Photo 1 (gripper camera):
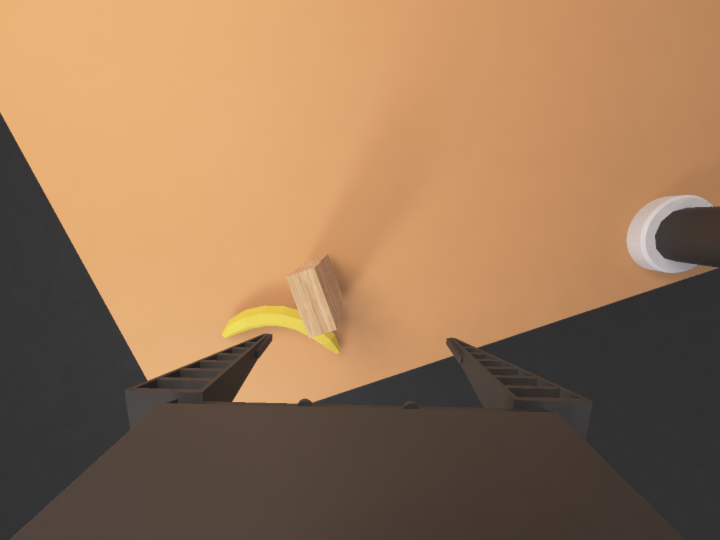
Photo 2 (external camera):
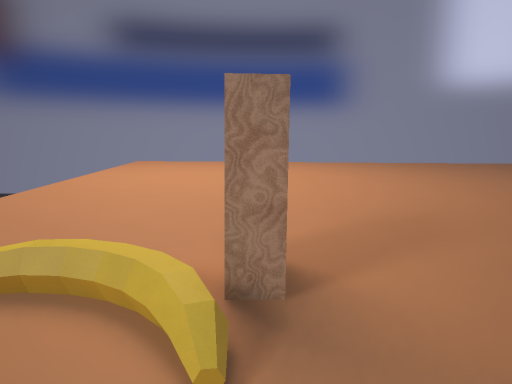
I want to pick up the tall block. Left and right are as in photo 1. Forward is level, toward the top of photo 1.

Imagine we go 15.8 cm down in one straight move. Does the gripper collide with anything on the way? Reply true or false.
true
